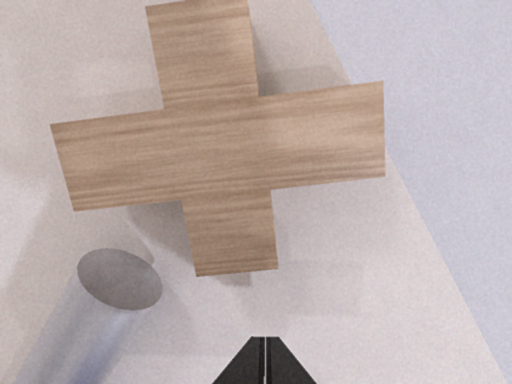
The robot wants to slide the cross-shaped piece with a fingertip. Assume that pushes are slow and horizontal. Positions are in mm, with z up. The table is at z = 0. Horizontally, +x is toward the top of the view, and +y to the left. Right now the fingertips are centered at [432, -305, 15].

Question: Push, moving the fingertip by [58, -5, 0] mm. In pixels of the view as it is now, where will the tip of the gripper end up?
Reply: [283, 182]

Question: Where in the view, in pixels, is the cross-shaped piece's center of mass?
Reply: [224, 145]

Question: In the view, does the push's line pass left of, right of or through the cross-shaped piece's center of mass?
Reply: Right of it

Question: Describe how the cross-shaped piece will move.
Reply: It slides, and turns counterclockwise by about 15° (seen from above).
